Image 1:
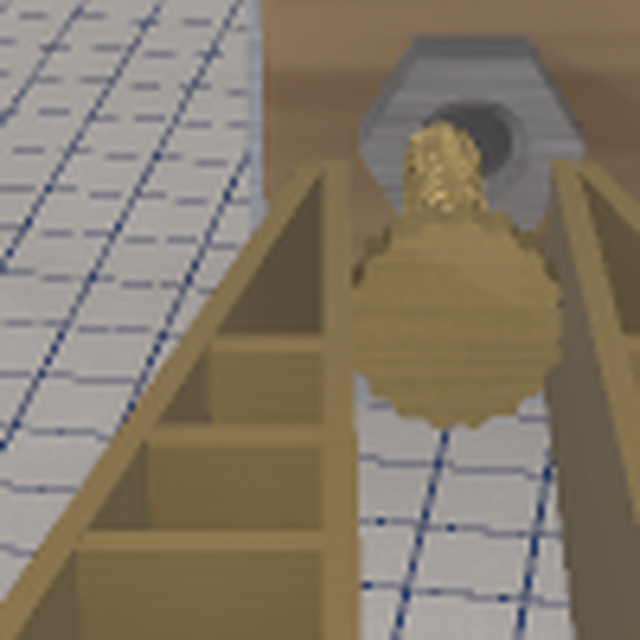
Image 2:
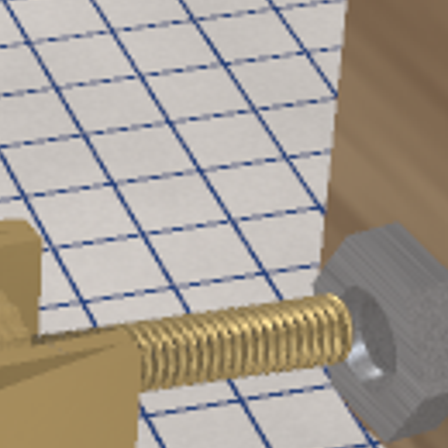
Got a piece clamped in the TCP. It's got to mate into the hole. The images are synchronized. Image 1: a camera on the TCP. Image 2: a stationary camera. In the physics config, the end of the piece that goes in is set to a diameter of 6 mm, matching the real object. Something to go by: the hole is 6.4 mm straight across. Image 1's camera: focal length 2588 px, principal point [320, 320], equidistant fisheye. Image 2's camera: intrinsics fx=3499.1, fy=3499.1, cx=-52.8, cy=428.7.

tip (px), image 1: [441, 160]
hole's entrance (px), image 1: [472, 152]
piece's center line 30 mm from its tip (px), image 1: [452, 296]
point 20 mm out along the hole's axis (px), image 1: [487, 272]
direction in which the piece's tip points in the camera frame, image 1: [0.02, -0.36, 0.93]
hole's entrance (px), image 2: [366, 340]
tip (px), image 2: [335, 328]
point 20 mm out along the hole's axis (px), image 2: [154, 401]
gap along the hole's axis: 1 mm
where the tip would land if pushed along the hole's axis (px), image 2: [351, 324]
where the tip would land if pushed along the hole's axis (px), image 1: [440, 152]
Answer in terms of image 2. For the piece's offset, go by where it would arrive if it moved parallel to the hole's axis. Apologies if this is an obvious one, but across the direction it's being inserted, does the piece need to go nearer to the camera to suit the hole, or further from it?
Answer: nearer
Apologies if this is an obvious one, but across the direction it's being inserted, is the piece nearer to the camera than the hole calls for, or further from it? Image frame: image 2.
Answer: further
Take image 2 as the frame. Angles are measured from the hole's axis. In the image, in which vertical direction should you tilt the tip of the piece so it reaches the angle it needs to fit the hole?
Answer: Up
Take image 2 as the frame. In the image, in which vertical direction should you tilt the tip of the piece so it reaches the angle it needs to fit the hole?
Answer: Up
